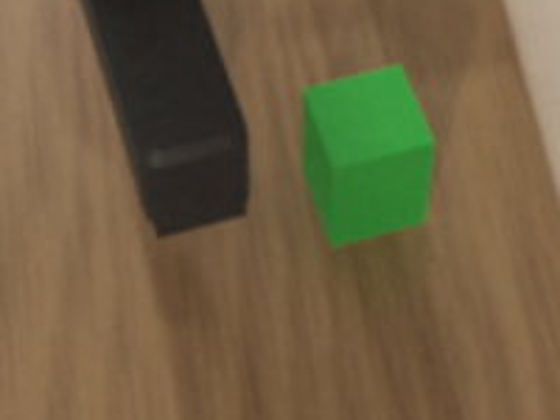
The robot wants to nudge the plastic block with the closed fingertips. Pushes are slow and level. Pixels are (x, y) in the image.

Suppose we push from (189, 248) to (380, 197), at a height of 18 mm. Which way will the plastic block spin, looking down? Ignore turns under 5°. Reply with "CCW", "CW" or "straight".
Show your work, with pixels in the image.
In the image, it goes mostly right.
The center of mass is at (365, 157). Projected to the push's height, it's at (364, 163).
The push's line passes below the center of mass.
Pushing right, below the center of mass, turns it counterclockwise.
Answer: CCW
